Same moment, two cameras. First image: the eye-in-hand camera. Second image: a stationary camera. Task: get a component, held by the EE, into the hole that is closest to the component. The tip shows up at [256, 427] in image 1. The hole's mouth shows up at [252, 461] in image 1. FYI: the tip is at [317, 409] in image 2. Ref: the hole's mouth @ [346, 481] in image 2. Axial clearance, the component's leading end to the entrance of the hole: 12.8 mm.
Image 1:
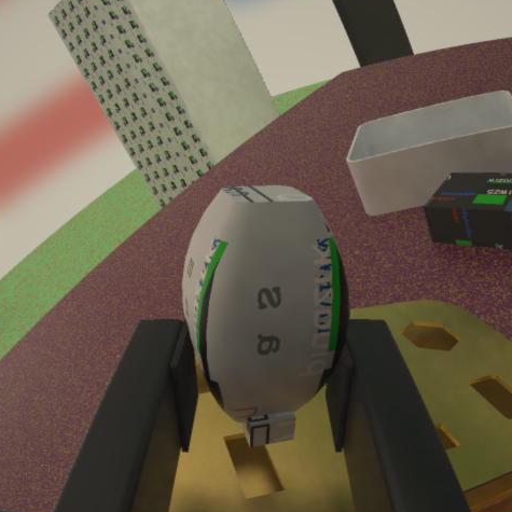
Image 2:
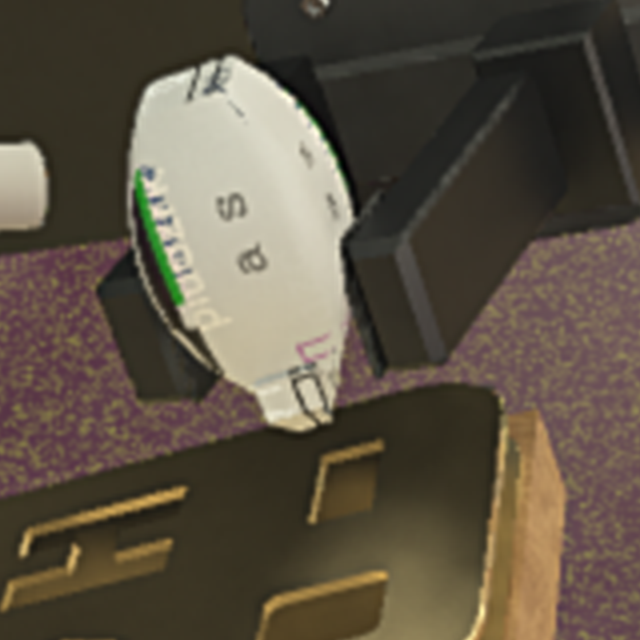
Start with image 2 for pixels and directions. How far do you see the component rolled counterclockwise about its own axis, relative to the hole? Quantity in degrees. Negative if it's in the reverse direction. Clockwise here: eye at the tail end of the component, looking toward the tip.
0
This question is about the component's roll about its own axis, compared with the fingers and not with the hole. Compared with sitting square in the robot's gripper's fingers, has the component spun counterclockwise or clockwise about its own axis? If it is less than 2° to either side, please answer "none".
counterclockwise
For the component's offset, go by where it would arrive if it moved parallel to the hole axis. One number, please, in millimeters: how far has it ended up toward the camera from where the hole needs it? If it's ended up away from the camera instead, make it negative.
-1.3 mm
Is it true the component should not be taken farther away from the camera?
Yes
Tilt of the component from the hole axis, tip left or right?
right
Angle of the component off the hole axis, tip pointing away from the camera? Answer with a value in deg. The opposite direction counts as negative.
-1
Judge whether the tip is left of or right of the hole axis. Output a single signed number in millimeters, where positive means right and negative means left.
-0.4
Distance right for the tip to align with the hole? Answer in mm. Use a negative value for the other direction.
0.4
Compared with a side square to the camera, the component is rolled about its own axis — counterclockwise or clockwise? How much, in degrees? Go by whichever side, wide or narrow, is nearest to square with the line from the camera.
15° clockwise
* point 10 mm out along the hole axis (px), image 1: [251, 433]
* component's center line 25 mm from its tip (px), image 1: [259, 338]
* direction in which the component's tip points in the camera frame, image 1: [-0.04, 0.89, 0.46]
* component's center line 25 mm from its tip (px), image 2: [261, 269]
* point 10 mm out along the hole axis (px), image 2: [327, 426]
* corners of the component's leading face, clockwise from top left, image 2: [306, 396], [336, 387], [329, 421], [298, 431]
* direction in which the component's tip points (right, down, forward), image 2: [0.38, 0.81, 0.45]
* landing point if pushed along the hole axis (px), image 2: [343, 479]
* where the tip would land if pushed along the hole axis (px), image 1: [256, 464]
